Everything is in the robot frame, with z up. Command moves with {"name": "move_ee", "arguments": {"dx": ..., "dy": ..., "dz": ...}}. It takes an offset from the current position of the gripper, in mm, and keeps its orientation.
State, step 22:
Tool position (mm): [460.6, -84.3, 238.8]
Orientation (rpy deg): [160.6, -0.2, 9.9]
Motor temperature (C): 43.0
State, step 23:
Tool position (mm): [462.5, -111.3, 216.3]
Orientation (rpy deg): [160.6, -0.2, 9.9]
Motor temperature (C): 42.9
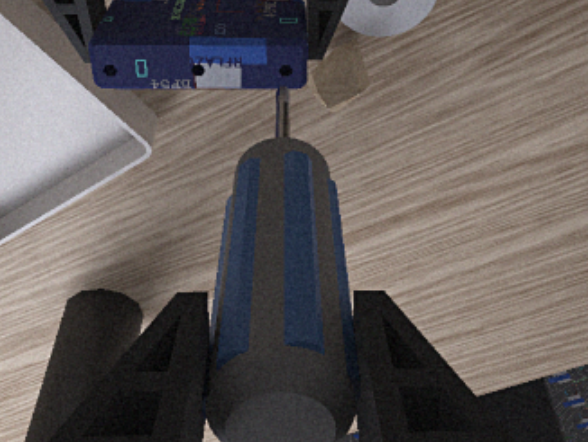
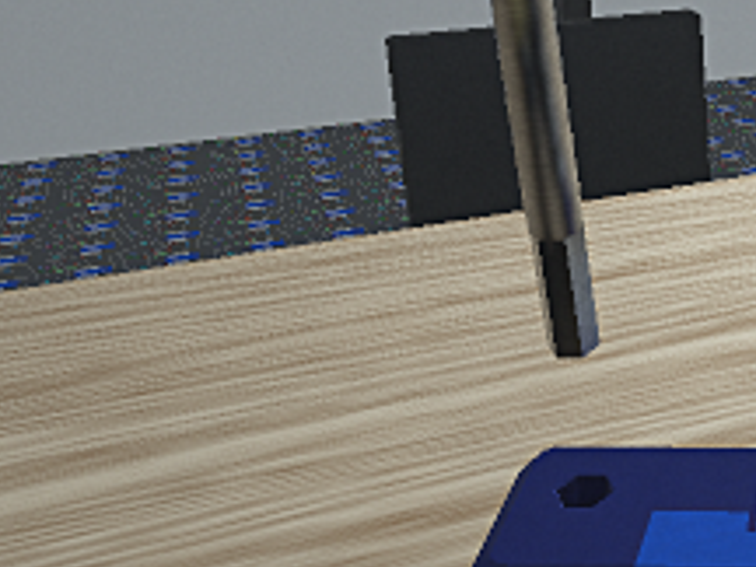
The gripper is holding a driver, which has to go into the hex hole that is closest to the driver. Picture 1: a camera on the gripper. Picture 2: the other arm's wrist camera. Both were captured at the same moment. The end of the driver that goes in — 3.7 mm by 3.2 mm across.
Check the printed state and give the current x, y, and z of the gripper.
[462.5, -111.3, 216.3]
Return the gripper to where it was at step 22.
{"name": "move_ee", "arguments": {"dx": -1.9, "dy": 27.0, "dz": 22.5}}
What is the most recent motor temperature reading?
42.9 C
